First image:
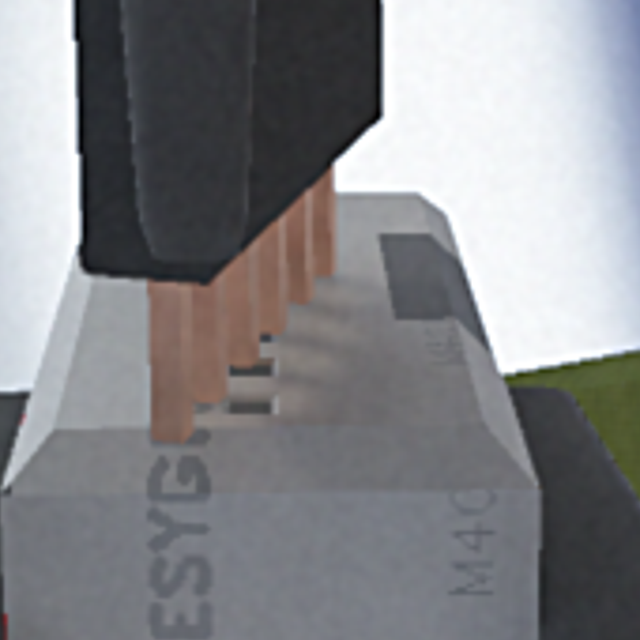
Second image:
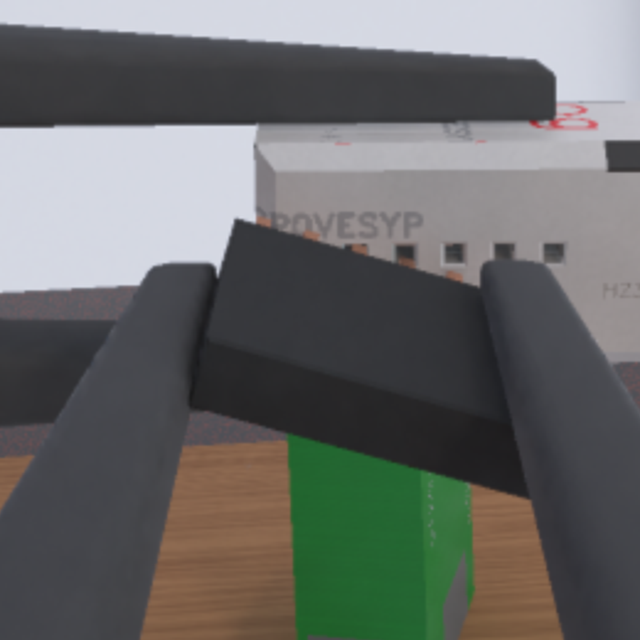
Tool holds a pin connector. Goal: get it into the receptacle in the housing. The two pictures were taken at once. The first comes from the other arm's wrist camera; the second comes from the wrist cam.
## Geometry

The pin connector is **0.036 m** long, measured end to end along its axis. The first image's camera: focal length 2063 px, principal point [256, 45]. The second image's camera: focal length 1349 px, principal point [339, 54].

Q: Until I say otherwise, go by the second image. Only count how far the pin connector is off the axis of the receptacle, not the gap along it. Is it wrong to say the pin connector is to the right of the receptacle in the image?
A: Yes

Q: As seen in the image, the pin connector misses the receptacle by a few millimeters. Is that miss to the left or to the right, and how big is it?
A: To the left, 4.9 mm

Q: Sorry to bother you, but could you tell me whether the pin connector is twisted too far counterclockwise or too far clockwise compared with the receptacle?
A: Clockwise

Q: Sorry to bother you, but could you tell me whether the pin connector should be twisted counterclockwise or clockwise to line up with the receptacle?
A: Counterclockwise

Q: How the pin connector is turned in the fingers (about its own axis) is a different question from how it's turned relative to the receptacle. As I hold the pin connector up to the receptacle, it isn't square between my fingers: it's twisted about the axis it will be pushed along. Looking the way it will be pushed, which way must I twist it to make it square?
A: Counterclockwise

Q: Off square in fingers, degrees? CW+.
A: +17°
